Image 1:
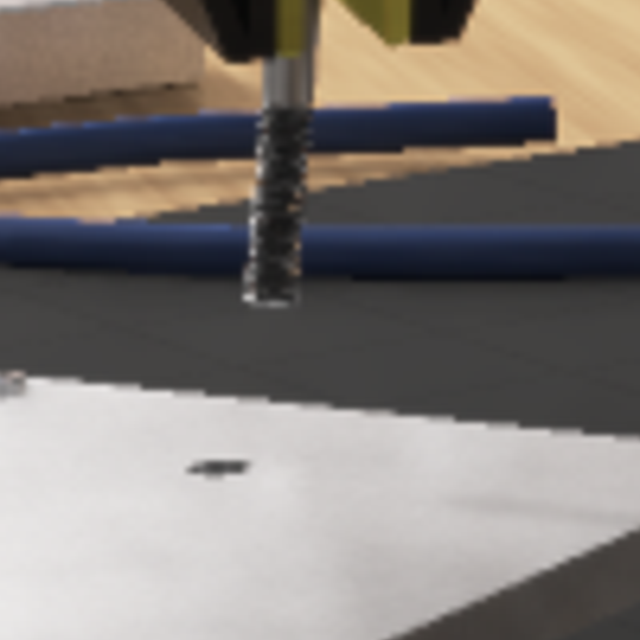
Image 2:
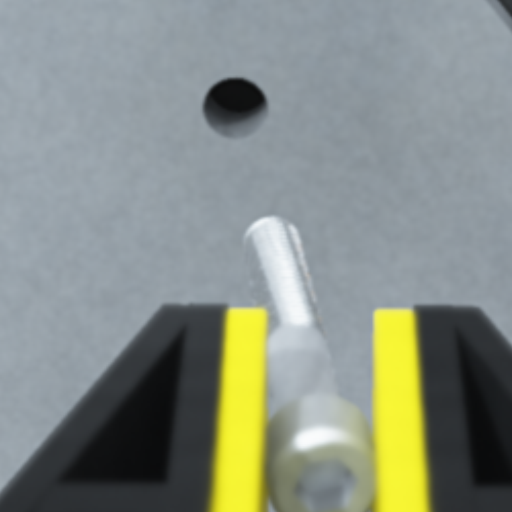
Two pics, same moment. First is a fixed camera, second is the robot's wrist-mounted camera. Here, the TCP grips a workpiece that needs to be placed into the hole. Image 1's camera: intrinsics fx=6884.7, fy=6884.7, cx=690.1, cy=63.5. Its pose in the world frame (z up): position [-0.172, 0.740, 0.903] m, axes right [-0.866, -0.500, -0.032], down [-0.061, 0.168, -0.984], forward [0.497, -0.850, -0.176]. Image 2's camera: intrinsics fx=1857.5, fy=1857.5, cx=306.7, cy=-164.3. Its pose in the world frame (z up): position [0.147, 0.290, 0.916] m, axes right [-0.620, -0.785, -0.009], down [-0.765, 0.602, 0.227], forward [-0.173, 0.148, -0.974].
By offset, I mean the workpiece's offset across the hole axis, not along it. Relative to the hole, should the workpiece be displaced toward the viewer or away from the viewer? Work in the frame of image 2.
Toward the viewer

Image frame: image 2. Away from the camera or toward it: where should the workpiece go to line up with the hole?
Toward it

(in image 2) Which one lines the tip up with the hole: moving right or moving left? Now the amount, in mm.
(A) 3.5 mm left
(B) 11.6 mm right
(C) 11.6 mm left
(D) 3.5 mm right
A
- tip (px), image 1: (270, 301)
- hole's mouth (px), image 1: (219, 467)
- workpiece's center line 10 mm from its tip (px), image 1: (281, 168)
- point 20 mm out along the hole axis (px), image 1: (208, 204)
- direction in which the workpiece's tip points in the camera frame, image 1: [-0.09, 0.99, 0.14]
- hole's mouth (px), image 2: (235, 108)
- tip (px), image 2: (271, 243)
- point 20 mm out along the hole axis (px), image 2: (220, 222)
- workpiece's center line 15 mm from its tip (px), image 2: (296, 352)
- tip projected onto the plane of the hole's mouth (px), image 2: (276, 166)
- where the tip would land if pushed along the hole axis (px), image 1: (278, 475)

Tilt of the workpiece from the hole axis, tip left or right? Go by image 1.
left
